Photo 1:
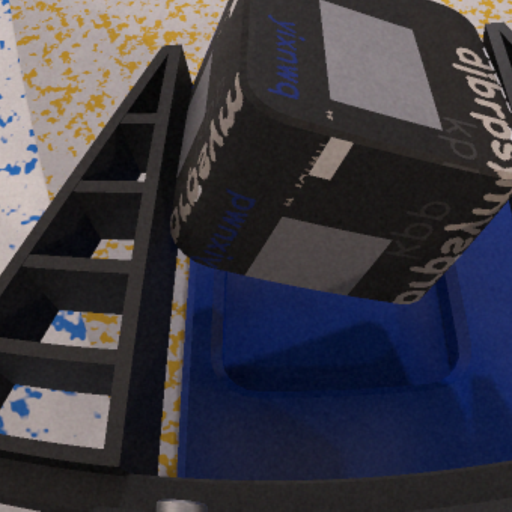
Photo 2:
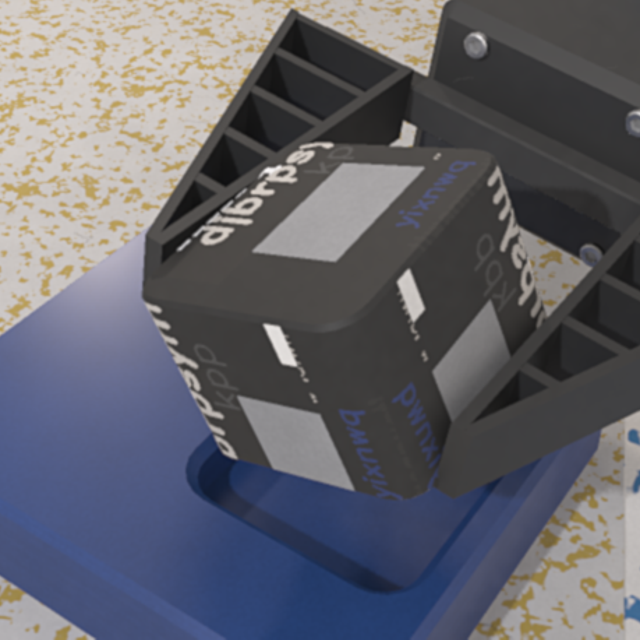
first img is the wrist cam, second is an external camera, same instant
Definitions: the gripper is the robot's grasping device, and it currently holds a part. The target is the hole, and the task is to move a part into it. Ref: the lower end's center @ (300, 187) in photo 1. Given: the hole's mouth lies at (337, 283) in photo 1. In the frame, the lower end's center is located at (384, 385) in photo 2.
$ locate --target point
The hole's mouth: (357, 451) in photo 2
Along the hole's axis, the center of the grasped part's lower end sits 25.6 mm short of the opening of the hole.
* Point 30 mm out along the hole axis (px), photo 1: (352, 199)
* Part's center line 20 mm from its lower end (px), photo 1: (350, 107)
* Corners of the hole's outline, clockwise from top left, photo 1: (227, 193), (431, 190), (466, 376), (220, 387)
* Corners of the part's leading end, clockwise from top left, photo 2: (357, 291), (558, 319), (420, 507), (212, 450)
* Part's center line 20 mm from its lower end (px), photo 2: (343, 286)
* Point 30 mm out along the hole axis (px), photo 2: (363, 326)
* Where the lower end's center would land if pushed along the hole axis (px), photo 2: (378, 491)
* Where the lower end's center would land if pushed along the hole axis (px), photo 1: (296, 259)

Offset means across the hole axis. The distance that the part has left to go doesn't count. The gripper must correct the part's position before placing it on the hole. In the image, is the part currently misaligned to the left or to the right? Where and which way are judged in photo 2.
To the right

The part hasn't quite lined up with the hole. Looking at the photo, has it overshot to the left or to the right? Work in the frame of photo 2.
It has overshot to the right.

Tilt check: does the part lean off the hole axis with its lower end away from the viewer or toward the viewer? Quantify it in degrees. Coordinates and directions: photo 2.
6 degrees toward

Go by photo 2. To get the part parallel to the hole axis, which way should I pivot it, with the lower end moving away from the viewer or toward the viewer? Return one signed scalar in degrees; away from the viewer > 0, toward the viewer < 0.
6

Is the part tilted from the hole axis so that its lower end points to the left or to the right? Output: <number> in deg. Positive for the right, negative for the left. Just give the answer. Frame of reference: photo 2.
21

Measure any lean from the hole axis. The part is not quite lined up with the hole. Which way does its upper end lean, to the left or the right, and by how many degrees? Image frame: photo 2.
To the left, 21°

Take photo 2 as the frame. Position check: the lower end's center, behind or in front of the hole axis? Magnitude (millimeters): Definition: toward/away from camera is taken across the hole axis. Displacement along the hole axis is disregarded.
9 mm in front

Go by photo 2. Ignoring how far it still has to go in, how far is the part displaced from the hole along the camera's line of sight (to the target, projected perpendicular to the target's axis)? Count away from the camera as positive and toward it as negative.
-9 mm

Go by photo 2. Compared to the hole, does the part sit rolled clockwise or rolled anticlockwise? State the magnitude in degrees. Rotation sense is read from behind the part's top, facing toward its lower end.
1 degree clockwise

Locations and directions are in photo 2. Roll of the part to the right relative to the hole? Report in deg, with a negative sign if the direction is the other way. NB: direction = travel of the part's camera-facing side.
-1

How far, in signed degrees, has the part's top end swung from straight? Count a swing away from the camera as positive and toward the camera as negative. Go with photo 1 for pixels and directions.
+10°

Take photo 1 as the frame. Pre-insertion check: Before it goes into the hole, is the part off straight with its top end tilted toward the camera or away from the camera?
Its top end is tilted 10° away from the camera.
